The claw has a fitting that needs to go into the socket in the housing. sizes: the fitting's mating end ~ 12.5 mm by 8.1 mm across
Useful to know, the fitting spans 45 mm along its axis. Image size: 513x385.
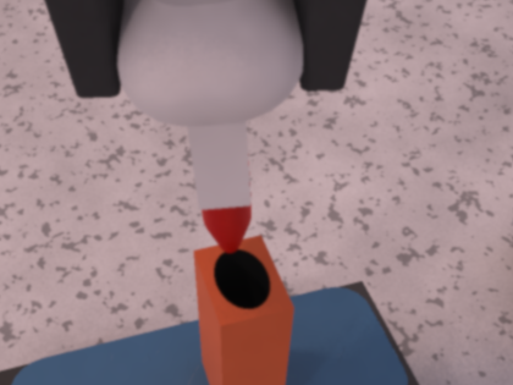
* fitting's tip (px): (229, 239)
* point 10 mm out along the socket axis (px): (242, 238)
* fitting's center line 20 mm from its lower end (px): (220, 144)
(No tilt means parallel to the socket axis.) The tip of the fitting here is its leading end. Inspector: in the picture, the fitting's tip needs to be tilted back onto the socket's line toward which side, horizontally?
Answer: Left
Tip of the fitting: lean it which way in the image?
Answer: Left
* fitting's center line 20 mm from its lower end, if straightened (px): (228, 145)
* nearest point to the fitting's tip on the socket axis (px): (242, 255)
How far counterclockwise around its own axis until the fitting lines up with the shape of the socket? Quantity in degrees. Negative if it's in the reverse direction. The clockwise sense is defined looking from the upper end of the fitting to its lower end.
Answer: 14
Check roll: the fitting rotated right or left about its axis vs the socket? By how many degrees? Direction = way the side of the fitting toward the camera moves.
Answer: 14° left
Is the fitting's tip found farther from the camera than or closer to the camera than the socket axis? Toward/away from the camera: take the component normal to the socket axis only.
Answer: farther
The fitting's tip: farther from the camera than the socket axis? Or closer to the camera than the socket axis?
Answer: farther
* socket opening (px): (241, 278)
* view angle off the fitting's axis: 44°
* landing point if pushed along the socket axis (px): (230, 262)
